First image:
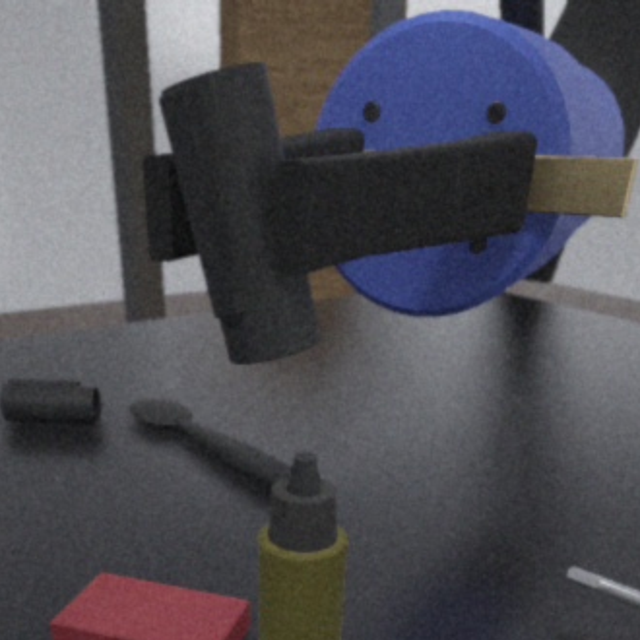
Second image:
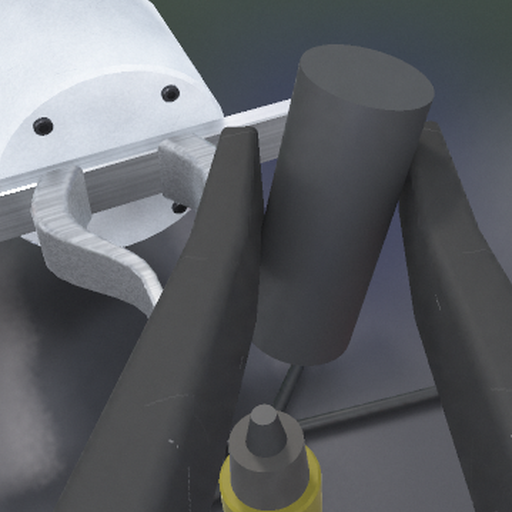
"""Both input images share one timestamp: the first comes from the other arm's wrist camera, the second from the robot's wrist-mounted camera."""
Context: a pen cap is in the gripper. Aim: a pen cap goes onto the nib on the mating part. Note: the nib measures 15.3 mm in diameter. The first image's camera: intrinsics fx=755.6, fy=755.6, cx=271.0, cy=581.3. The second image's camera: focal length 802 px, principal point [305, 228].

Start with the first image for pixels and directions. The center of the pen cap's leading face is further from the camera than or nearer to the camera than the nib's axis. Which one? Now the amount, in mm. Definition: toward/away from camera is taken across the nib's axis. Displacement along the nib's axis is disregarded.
further, 2.0 mm
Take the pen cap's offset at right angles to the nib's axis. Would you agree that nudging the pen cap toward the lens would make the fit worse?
No
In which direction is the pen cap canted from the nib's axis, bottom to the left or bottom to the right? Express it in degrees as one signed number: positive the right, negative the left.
14
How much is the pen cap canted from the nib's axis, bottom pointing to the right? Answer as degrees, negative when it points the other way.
14
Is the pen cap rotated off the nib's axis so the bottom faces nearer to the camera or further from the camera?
nearer
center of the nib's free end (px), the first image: [305, 456]
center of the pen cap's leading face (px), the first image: [275, 350]
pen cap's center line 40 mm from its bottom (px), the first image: [221, 113]
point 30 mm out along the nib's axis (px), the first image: [310, 303]
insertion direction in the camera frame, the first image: [-0.01, 0.85, 0.53]
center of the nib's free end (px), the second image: [263, 414]
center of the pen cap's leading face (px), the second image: [296, 326]
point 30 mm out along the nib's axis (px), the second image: [250, 290]
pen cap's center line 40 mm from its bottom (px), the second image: [358, 109]
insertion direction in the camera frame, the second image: [0.03, 0.78, 0.63]
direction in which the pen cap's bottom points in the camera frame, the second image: [-0.21, 0.79, 0.57]
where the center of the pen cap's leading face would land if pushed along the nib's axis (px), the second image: [301, 408]
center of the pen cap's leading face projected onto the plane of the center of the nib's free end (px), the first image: [274, 452]
